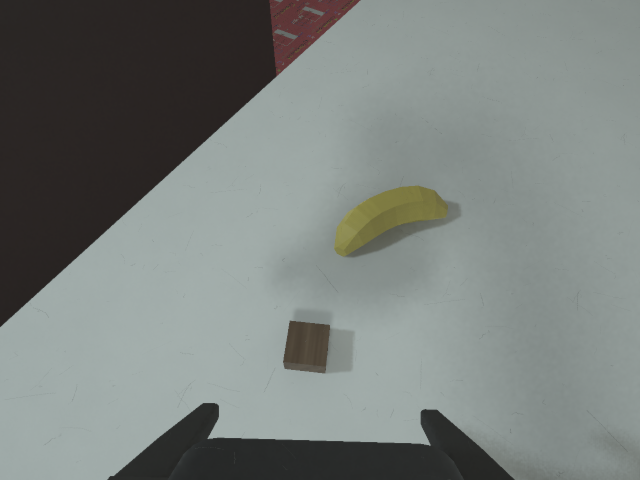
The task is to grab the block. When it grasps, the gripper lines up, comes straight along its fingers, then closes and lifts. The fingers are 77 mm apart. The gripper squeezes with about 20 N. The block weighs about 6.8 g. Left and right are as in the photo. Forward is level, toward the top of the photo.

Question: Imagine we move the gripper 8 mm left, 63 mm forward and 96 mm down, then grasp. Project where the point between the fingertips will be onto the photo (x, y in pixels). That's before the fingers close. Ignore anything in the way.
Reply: (307, 342)

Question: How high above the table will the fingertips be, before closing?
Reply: 8 mm

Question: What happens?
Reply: It's held firmly, and lifts cleanly.

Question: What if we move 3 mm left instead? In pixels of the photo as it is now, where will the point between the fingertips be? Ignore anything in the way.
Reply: (312, 414)

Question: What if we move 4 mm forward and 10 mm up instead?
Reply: (319, 398)
